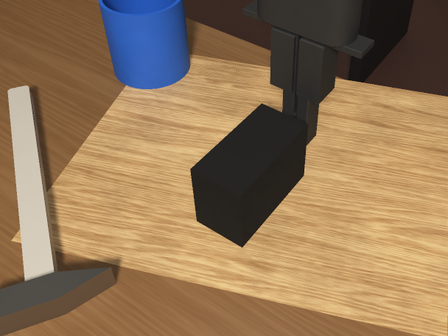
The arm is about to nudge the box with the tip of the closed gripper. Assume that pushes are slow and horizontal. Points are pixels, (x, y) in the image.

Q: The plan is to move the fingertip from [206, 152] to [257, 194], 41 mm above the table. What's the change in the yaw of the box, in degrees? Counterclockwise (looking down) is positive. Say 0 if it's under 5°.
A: 49
